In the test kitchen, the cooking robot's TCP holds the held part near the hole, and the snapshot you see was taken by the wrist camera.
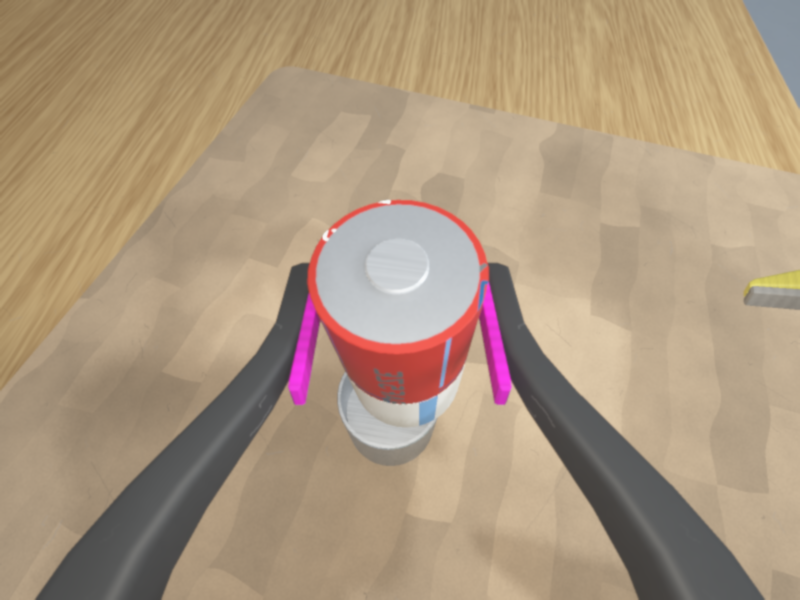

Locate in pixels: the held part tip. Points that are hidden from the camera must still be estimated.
(406, 373)
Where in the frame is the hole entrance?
(389, 394)
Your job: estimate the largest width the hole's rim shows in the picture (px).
97 px
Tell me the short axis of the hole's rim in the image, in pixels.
95 px
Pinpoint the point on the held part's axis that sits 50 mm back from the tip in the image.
(399, 296)
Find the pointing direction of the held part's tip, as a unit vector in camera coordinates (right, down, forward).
[0.04, 0.48, 0.88]
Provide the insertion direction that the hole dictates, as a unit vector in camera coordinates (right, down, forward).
[0.00, 0.50, 0.87]
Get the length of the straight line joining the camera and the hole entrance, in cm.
15.3 cm
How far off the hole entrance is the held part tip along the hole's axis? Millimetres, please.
22.8 mm
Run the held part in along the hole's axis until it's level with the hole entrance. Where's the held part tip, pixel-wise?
(405, 394)
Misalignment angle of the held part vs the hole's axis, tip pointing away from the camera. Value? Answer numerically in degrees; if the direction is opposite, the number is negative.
+1.4
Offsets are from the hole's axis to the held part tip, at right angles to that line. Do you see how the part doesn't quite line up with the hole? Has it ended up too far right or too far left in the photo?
It's ended up too far right.
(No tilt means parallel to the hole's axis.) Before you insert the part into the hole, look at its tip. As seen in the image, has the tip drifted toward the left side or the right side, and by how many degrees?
The right side, 2.3 degrees
